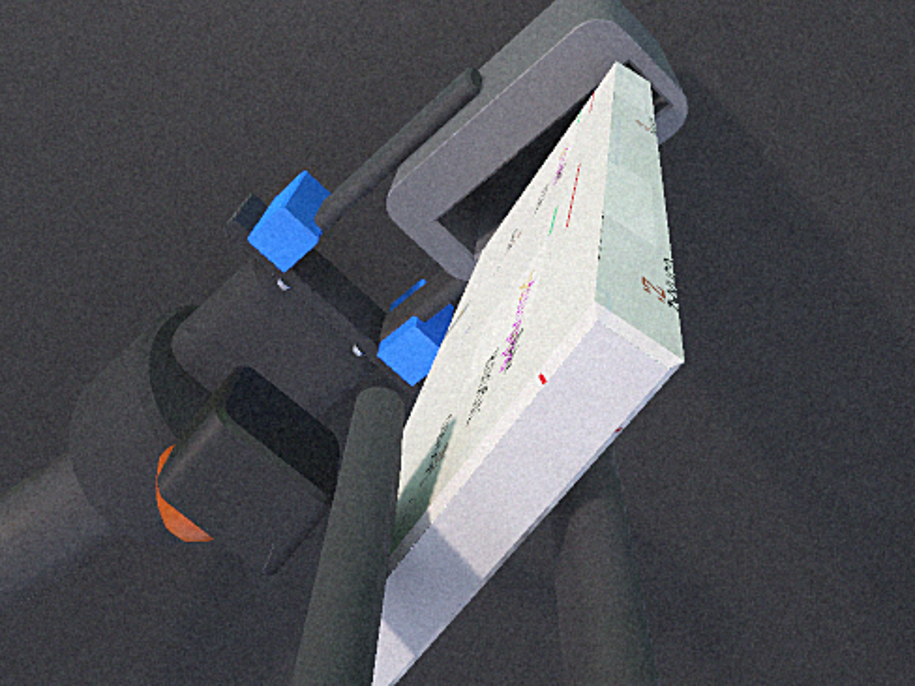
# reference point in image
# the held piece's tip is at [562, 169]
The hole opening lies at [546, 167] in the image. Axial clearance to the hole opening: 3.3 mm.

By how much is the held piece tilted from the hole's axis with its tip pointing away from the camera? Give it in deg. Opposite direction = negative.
7
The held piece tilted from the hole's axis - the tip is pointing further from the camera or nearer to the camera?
Further
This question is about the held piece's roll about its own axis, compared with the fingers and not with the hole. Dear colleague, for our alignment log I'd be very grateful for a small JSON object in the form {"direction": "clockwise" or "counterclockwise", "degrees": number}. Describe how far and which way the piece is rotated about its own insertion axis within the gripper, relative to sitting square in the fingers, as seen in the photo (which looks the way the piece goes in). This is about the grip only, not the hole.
{"direction": "clockwise", "degrees": 27}
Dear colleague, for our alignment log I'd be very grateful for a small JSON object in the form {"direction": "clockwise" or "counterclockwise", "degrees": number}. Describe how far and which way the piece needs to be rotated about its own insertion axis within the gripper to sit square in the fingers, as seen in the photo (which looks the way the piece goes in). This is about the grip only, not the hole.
{"direction": "counterclockwise", "degrees": 27}
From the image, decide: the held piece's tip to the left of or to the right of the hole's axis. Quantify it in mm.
Right, 4.2 mm
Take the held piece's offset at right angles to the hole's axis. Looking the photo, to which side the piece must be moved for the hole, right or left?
Left
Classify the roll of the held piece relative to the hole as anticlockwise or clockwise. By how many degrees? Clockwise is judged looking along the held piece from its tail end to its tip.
Anticlockwise, 15°
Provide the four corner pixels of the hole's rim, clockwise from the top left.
[436, 222], [628, 63], [669, 105], [474, 257]
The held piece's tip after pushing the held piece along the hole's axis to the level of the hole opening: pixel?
[561, 164]
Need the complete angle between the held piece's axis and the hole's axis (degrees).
9°
